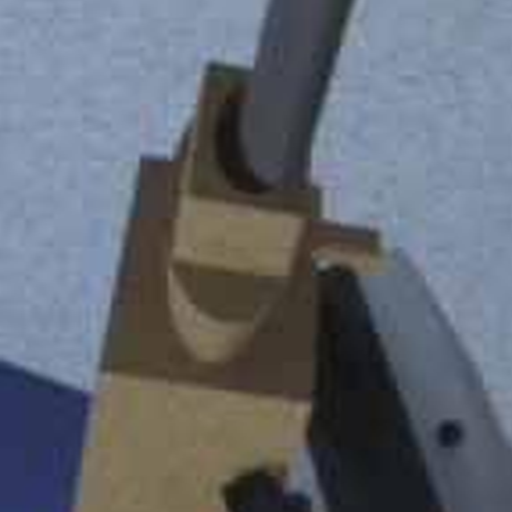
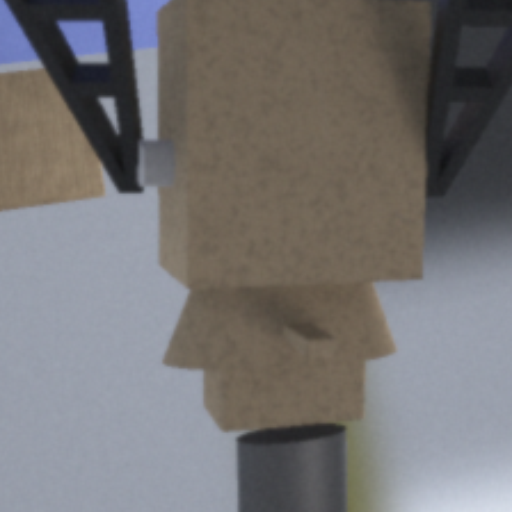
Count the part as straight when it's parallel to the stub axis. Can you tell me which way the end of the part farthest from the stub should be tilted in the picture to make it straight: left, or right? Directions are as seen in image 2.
Left

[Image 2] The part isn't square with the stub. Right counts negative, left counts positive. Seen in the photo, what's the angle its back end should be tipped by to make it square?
2°

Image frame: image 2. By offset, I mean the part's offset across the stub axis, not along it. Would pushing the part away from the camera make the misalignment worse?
Yes

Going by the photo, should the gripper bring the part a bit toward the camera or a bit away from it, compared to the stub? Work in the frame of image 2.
A bit toward the camera, 2 mm.

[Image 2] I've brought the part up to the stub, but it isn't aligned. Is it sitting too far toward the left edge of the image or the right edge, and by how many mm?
The left edge, 1 mm
